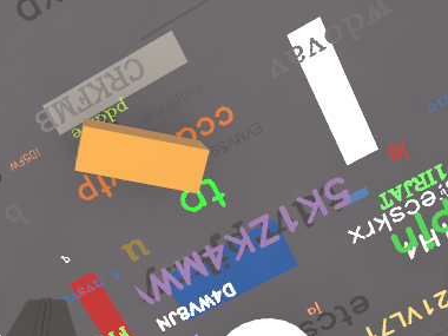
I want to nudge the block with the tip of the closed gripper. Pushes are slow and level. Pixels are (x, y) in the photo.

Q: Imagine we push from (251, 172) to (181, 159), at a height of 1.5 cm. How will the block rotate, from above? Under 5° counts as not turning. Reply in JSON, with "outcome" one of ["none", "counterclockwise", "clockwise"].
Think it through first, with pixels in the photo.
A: In the photo, it goes mostly left.
The center of mass is at (139, 154).
The push's line passes through the center of mass.
Pushing left, through the center of mass, slides it with almost no turn.
Answer: {"outcome": "none"}
